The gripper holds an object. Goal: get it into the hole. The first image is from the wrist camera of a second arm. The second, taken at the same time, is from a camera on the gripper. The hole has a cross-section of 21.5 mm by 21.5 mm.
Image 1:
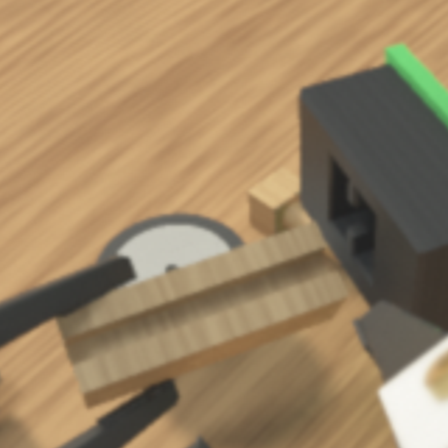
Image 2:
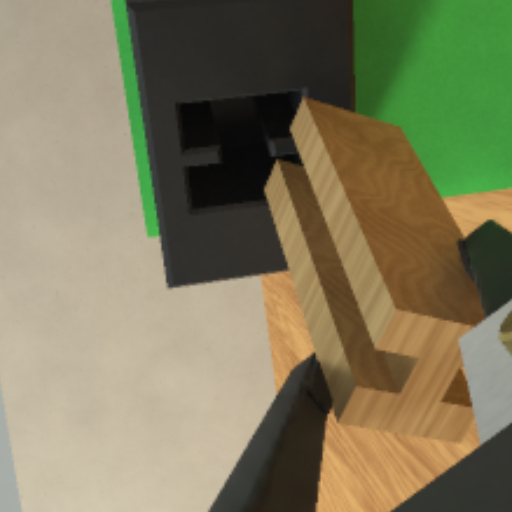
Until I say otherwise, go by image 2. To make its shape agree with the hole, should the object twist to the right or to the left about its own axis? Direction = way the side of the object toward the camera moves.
left
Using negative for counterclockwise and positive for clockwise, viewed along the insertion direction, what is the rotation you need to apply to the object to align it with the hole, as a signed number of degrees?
-24.7°
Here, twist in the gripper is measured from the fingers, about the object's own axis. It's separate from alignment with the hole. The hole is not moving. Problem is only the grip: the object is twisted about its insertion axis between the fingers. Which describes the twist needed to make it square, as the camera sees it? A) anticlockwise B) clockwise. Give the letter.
B
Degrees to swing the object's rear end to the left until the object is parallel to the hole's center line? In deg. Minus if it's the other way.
0.0
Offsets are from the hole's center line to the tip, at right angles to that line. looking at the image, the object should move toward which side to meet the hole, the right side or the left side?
the left side
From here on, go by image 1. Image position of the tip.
(323,271)
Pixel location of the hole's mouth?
(350,218)
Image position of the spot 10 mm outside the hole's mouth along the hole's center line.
(309,232)
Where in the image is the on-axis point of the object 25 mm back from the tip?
(223,307)
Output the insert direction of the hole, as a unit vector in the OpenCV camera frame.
[0.91, -0.34, 0.24]
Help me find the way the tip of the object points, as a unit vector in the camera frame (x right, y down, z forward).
[0.91, -0.34, 0.24]
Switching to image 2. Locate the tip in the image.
(332,158)
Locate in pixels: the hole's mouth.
(246,152)
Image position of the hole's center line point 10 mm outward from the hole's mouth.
(255,179)
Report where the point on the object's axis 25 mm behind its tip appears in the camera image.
(365,232)
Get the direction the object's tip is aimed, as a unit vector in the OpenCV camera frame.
[-0.26, -0.53, 0.81]
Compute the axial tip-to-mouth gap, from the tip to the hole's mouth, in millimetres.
6.6
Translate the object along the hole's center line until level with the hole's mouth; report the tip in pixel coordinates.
(325,141)
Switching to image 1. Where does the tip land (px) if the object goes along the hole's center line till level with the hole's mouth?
(349,262)
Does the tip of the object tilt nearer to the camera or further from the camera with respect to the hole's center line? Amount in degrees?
0.0°
